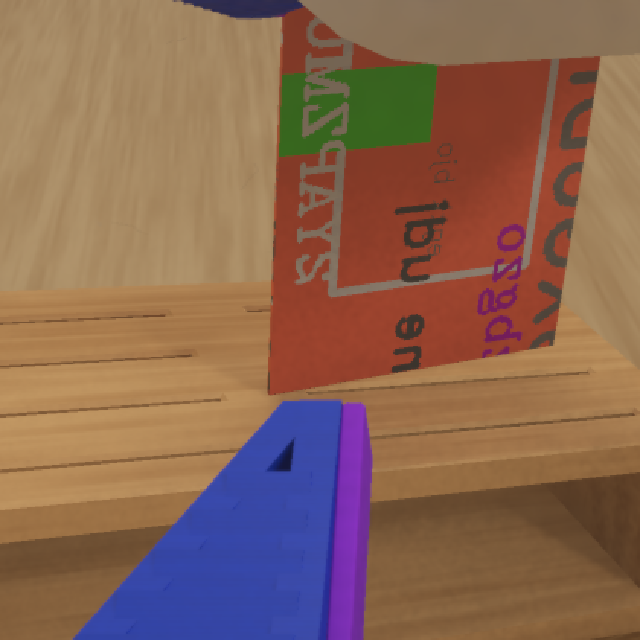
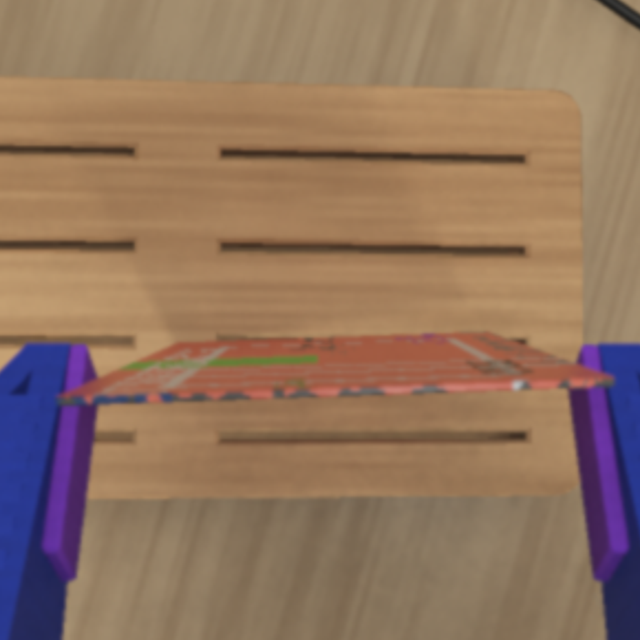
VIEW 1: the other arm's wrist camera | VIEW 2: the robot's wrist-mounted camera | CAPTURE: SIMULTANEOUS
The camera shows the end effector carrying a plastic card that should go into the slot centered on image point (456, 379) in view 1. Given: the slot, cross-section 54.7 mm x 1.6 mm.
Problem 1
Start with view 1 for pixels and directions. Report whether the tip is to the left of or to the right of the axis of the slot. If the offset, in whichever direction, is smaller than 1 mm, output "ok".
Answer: Left
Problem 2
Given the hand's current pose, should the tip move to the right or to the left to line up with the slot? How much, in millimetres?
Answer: 7 mm right
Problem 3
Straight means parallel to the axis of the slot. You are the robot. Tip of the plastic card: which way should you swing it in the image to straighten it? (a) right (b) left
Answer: b
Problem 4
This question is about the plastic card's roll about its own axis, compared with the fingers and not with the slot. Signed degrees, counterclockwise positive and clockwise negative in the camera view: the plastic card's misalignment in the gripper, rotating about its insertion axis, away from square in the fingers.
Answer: 2°
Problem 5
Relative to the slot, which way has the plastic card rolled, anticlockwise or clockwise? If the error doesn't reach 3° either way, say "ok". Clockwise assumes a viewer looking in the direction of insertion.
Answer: ok
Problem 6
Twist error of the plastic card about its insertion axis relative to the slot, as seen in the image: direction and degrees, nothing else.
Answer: counterclockwise 2°
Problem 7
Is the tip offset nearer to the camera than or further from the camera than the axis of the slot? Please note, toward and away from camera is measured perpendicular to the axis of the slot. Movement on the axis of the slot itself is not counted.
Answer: Nearer
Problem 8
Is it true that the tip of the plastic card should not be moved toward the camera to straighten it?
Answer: No
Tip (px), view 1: [416, 368]
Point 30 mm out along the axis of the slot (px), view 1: [480, 218]
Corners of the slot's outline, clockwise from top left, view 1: [311, 387], [584, 368], [588, 371], [314, 392]
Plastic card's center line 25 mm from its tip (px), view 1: [430, 240]
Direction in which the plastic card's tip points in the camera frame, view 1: [-0.12, 0.82, 0.56]
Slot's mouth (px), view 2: [375, 342]
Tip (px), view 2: [332, 339]
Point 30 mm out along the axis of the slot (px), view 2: [400, 334]
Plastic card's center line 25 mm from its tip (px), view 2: [333, 349]
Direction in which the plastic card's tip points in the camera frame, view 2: [0.00, -0.07, 1.00]
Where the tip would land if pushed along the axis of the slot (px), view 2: [331, 340]
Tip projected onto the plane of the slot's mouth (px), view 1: [414, 381]
